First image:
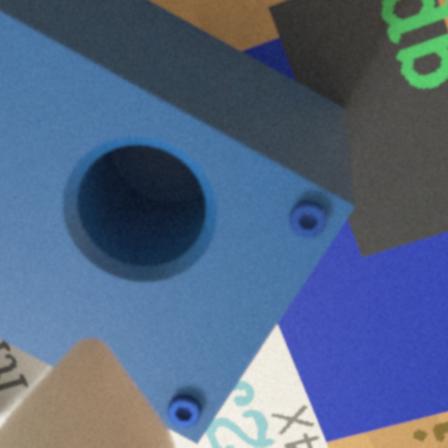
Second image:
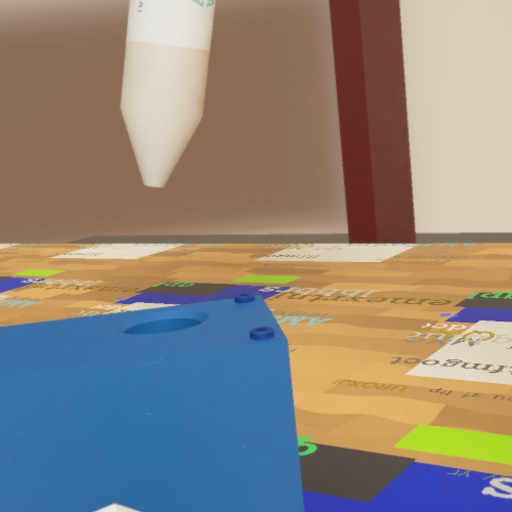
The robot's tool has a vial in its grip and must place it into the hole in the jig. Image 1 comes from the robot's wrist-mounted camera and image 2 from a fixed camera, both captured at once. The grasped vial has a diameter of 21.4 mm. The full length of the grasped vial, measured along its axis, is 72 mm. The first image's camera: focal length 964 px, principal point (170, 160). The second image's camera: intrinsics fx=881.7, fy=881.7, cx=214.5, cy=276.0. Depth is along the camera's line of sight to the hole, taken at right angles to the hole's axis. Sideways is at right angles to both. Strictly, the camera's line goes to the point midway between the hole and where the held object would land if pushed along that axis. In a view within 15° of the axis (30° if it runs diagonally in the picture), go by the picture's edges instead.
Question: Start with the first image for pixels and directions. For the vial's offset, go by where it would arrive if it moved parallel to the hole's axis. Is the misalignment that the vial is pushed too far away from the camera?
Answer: Yes
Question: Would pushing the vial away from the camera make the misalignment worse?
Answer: Yes
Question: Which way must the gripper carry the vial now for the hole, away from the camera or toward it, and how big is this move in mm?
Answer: Toward the camera, 4.6 mm.
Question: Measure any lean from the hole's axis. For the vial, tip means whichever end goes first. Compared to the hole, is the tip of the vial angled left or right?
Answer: Left.
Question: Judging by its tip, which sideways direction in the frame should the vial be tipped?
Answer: Right
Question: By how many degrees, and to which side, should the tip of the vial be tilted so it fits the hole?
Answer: 12° to the right
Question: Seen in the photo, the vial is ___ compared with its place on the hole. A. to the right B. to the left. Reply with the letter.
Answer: A
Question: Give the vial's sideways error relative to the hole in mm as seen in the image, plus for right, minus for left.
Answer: +2.0 mm
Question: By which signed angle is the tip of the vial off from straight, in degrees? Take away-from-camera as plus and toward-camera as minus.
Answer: -4°
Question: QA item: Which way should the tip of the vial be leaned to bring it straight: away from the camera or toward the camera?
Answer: The tip should be leaned 4° away from the camera.
